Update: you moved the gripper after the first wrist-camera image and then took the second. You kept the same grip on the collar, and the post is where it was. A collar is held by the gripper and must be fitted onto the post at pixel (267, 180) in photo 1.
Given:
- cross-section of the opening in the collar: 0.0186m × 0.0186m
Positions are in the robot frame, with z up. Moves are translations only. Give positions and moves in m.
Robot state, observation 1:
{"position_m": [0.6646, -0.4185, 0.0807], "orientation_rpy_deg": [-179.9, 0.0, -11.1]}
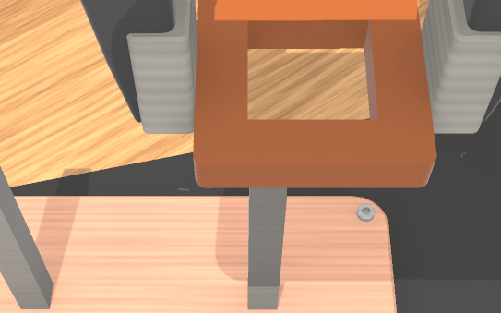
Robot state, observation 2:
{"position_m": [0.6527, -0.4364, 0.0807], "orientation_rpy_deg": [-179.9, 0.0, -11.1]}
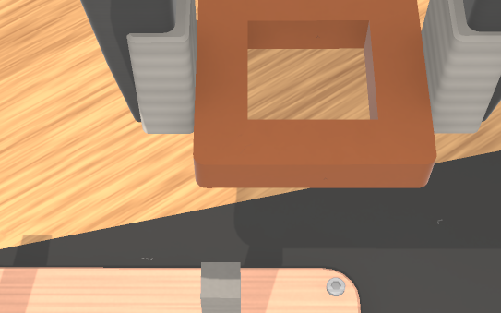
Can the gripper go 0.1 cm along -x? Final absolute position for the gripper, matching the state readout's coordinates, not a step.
[0.6517, -0.4364, 0.0807]
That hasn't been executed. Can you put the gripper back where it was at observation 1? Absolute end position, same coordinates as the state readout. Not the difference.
[0.6646, -0.4185, 0.0807]
